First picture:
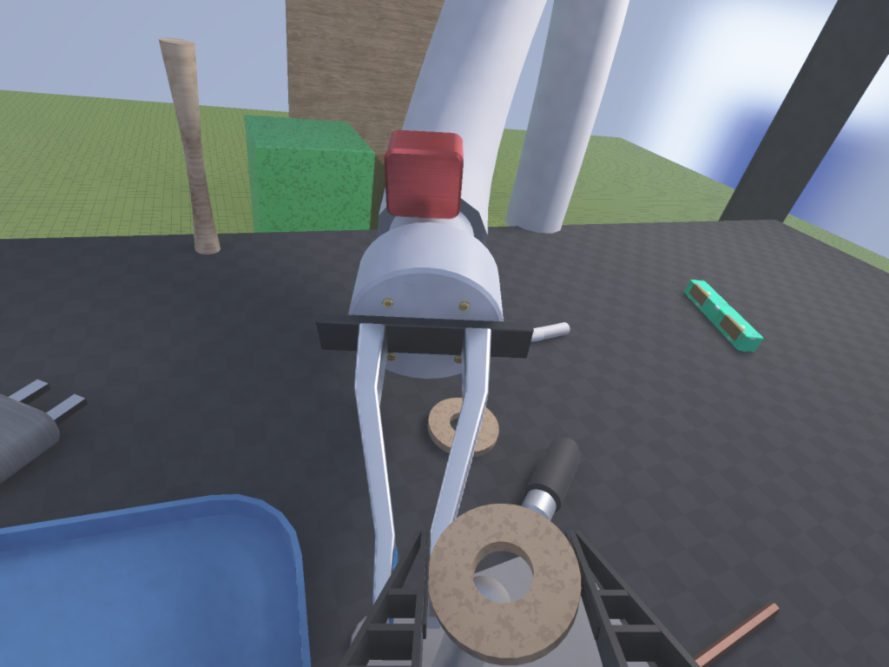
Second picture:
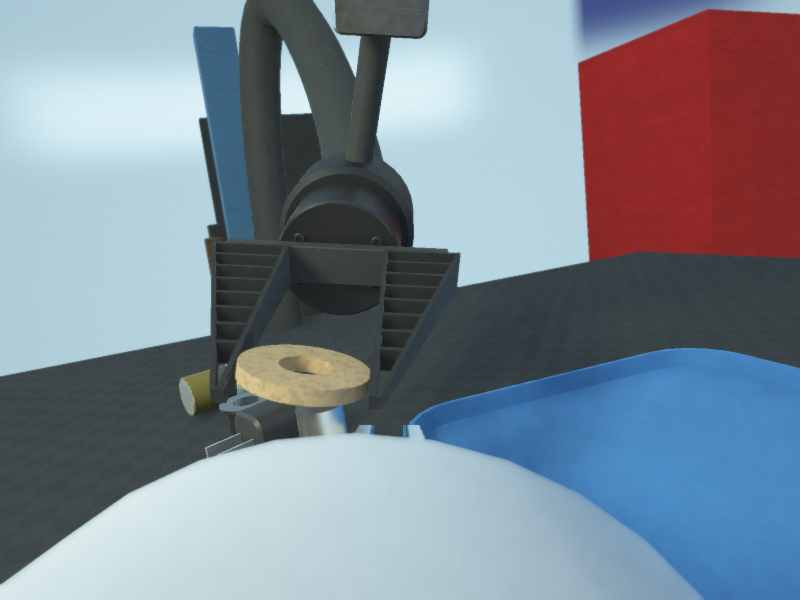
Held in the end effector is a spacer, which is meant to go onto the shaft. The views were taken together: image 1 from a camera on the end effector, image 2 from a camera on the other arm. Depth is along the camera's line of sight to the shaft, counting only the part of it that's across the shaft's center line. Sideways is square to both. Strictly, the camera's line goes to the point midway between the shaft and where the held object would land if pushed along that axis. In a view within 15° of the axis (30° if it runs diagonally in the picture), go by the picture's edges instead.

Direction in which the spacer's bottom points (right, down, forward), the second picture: [-0.16, 0.97, 0.16]
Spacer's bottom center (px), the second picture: [303, 380]
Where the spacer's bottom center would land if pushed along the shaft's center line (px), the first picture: [495, 595]
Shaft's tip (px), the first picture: [485, 602]
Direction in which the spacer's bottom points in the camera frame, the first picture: [0.12, 0.80, 0.59]
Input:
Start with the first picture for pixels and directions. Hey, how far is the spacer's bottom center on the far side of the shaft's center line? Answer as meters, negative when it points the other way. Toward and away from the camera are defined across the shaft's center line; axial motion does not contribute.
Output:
+0.003
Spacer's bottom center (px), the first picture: [503, 580]
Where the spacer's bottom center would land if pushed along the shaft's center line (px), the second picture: [308, 408]
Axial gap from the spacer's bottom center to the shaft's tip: 0.009 m
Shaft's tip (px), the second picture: [319, 404]
